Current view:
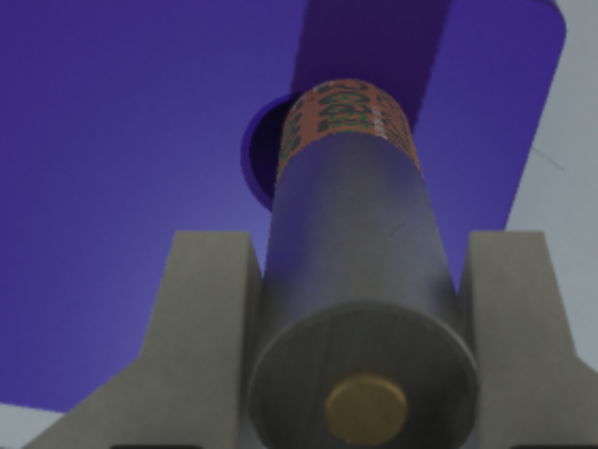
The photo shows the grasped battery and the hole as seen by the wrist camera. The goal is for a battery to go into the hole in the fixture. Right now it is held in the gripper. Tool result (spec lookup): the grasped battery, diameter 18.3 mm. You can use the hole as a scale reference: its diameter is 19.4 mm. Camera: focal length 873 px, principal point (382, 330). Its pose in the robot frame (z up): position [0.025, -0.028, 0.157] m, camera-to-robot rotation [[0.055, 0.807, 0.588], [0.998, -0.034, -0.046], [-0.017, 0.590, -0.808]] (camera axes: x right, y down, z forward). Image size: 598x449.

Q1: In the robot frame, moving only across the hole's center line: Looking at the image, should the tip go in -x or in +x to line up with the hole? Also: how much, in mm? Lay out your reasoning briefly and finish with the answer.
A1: Move right ≈ -4.2 mm, along [0.23, 0.97, 0.00]
Move away from the camera ≈ 4.9 mm, along [0.97, -0.23, 0.00]
x: -4.2 × 0.23 + 4.9 × 0.97 = 3.8 mm
Final answer: +x, 3.8 mm

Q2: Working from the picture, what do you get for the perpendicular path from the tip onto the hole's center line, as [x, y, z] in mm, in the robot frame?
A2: [3.8, -5.2, 0.0]

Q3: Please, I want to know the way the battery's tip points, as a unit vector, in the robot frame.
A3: [0.10, -0.08, -0.99]

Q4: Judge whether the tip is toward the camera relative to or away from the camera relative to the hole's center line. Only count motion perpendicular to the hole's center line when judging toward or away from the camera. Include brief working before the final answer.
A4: Tip at (346, 143), hole at (314, 162)
Gap along the axis ≈ 2.2 mm
Pushed straight in, it lands at (347, 136)
Its miss has a component of 31.0 px toward the camera
Scale that way ≈ 6.34 px/mm
Offset = 31.0 / 6.34 = 4.9 mm
Final answer: Toward

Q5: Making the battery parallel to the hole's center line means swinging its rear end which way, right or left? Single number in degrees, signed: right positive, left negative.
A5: -3

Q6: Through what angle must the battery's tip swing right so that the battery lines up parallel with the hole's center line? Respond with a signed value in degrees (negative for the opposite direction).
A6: 3

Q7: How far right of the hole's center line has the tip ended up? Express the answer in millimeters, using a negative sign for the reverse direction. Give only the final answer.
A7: 4.2

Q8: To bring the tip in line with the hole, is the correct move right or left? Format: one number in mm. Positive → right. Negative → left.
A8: -4.2

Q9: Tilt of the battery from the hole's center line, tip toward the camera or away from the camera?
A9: Away

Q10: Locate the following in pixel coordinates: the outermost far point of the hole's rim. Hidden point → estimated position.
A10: (305, 219)

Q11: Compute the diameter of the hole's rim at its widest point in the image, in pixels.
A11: 133 px

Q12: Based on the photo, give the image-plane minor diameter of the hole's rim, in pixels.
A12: 120 px

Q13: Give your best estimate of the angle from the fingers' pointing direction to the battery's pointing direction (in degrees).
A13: 38 deg

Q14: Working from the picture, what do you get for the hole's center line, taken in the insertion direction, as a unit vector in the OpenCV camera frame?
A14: [0.02, -0.59, 0.81]

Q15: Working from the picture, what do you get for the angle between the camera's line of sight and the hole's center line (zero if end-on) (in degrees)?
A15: 26 deg

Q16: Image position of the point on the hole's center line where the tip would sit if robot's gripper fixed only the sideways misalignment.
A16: (312, 169)
